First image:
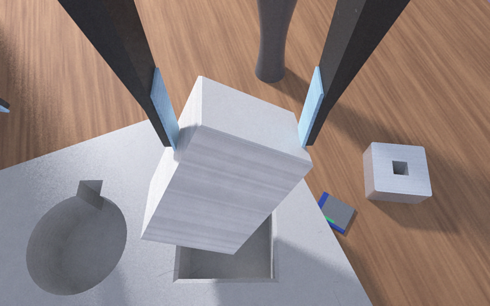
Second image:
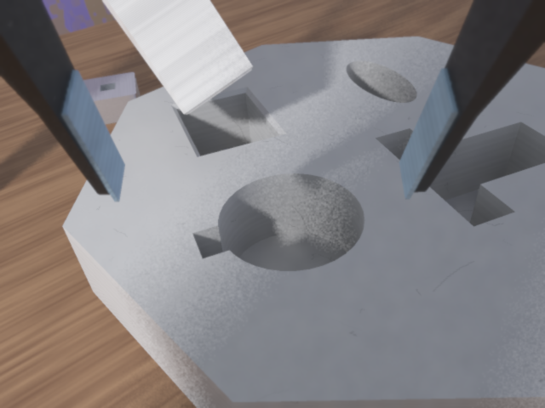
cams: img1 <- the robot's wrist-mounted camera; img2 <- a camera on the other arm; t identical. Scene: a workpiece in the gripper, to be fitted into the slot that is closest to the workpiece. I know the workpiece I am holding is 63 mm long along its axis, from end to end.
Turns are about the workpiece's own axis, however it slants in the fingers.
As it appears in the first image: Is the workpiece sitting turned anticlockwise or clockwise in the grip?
Anticlockwise
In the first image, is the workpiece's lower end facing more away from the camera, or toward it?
Away
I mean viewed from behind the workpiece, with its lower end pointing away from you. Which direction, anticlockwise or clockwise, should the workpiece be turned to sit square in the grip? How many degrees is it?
Clockwise, 5°
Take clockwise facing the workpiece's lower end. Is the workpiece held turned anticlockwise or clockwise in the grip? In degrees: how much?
Clockwise, 5°
